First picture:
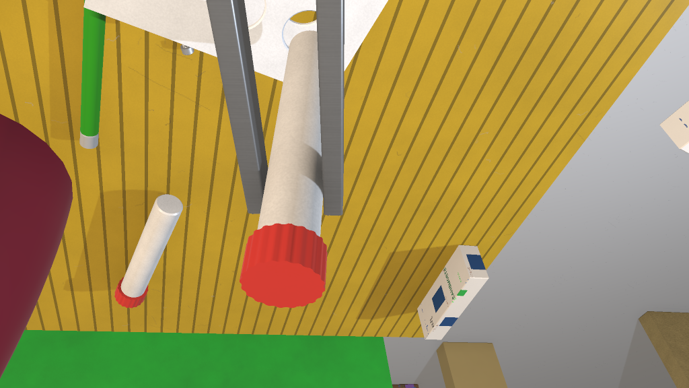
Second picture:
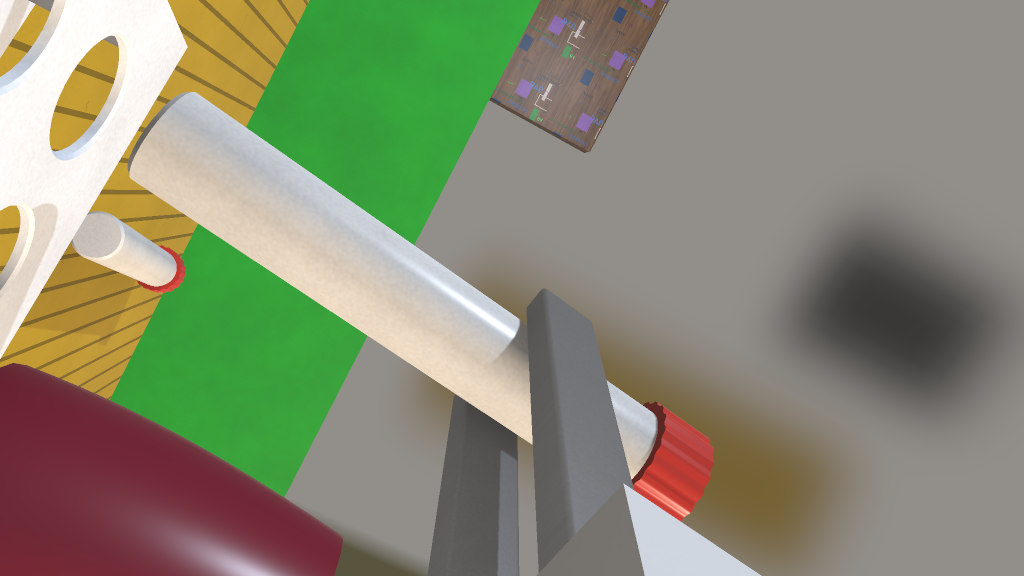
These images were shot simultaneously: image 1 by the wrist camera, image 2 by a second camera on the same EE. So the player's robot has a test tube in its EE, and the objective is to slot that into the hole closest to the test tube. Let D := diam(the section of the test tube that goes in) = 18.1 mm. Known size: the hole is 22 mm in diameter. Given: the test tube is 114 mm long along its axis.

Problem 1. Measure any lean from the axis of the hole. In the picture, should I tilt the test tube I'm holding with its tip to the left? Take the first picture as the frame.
Yes

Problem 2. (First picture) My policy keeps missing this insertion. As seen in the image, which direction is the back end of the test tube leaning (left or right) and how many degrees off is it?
Left, 8.4 degrees

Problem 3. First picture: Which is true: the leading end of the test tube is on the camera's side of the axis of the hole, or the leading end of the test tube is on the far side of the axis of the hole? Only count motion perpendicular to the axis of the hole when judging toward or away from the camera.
Camera's side

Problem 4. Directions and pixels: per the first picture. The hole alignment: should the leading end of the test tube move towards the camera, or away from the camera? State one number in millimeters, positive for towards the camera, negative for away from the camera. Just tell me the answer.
-0.6

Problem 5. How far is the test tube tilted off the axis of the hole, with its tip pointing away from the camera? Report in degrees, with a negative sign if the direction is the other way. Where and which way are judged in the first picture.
0.8
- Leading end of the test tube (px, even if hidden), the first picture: (311, 49)
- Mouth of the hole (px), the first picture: (309, 35)
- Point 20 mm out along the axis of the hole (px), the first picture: (312, 61)
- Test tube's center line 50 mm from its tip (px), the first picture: (301, 127)
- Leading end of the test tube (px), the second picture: (159, 132)
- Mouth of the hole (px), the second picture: (93, 98)
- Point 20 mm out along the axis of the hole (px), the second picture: (206, 155)
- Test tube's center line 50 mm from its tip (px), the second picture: (405, 299)
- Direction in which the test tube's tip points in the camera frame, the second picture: [-0.80, -0.57, -0.21]
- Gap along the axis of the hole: 11.8 mm
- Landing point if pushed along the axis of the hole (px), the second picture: (91, 98)
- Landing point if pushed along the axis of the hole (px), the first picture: (309, 34)

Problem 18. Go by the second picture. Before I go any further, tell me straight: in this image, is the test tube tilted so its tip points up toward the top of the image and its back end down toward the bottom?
Yes

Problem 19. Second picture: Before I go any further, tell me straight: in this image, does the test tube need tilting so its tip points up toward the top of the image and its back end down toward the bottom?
No
